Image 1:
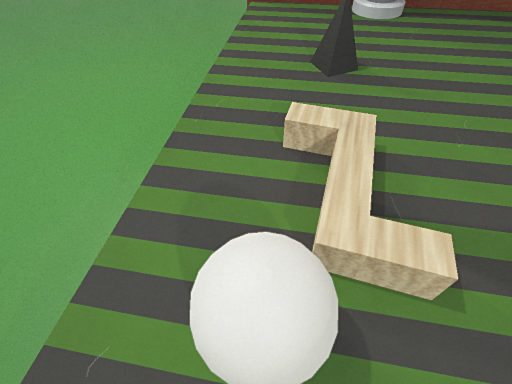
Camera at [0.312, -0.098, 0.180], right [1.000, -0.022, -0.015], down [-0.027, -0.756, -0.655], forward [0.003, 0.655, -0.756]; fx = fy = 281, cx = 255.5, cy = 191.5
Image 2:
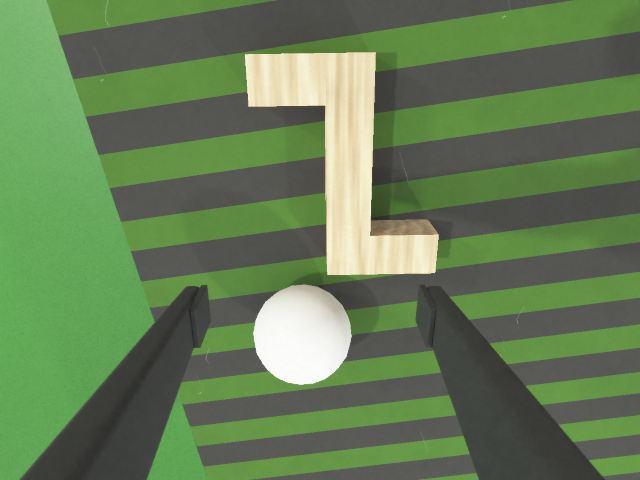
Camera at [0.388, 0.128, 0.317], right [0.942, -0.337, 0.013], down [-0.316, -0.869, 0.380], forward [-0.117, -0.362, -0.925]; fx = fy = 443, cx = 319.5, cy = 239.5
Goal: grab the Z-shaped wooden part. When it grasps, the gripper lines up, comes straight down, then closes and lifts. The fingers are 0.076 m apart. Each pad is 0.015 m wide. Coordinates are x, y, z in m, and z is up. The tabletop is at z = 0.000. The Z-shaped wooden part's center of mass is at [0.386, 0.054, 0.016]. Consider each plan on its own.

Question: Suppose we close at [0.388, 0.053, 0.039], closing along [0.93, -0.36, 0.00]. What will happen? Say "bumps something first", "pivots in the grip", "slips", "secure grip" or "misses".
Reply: misses

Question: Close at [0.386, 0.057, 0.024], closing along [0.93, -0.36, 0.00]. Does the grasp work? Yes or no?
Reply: Yes

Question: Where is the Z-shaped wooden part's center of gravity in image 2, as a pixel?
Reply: [347, 168]
